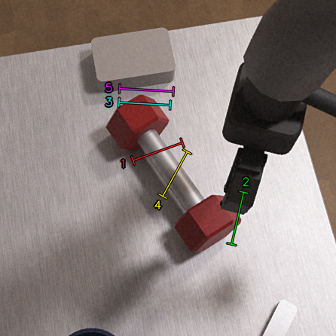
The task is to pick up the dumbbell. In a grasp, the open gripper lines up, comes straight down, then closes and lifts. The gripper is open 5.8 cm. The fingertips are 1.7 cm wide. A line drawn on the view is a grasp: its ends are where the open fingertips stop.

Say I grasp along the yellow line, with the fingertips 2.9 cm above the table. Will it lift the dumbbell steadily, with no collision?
No
